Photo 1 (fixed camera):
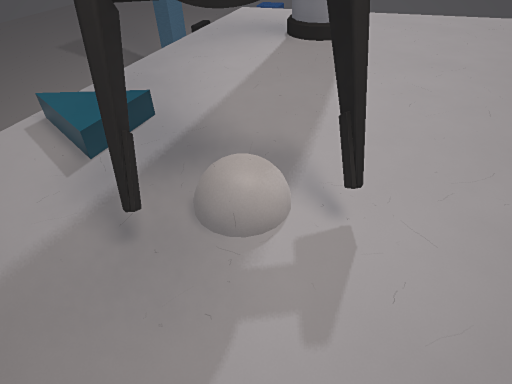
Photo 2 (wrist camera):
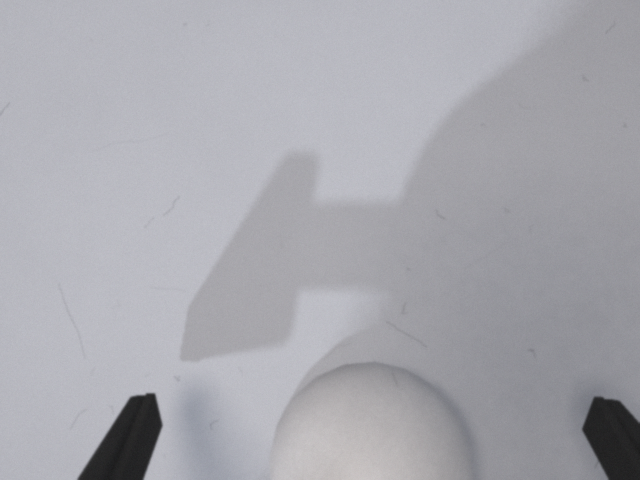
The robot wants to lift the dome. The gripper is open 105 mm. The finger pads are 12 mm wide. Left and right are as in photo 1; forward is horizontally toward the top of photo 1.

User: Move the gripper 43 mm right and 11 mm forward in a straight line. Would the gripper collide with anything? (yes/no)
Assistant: yes
